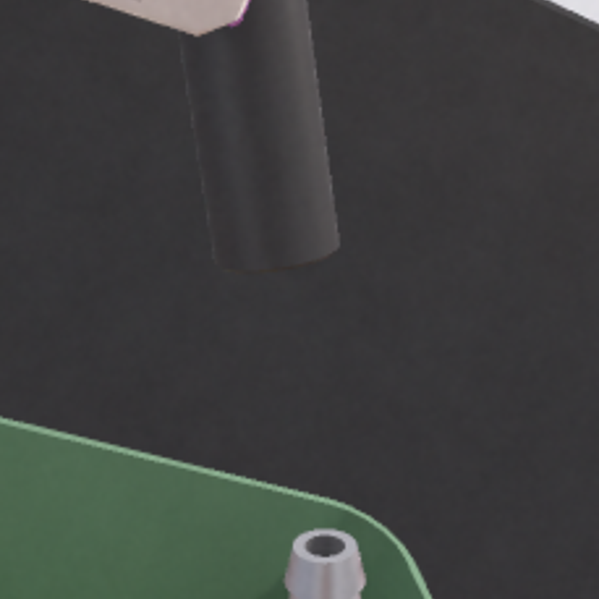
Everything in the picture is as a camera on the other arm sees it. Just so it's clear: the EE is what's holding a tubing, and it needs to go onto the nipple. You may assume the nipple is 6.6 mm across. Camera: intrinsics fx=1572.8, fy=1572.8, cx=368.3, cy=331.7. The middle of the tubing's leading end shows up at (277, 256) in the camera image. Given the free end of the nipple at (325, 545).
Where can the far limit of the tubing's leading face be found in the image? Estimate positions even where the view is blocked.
(279, 241)
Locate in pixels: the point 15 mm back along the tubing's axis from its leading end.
(247, 54)
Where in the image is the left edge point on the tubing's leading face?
(215, 264)
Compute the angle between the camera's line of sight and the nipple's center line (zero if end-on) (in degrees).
58°
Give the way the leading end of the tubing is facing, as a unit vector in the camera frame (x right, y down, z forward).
[0.13, 0.95, 0.29]
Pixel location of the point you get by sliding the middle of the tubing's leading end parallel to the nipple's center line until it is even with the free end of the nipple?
(279, 544)
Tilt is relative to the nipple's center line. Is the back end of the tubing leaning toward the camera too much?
No
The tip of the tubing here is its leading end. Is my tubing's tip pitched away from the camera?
No.
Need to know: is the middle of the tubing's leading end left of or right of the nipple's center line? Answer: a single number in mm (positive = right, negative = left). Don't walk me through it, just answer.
-4
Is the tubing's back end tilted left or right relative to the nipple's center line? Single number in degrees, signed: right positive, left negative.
-8
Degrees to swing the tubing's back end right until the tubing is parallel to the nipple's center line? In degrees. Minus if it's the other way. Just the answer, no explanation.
8
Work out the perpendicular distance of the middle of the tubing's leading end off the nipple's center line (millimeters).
4 mm
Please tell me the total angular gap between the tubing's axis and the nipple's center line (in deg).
11°
